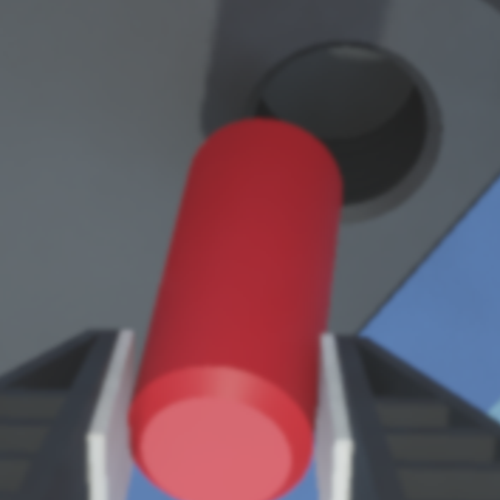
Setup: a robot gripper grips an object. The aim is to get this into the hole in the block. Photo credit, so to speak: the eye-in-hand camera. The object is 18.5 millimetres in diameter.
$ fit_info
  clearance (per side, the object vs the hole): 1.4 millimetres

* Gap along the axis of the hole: 5.5 mm
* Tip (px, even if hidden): [266, 182]
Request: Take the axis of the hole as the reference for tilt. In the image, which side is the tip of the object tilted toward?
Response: Right
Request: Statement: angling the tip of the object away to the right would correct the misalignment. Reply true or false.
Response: false
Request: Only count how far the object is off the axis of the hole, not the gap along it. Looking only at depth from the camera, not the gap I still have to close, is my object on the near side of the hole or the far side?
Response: It's on the far side.
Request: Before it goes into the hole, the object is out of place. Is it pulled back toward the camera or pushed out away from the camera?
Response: Pushed out
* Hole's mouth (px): [340, 137]
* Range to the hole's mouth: 17.7 cm
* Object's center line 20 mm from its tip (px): [248, 280]
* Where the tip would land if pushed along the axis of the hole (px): [266, 157]
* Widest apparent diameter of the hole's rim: 176 px
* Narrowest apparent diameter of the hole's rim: 158 px
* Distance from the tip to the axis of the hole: 9.3 mm
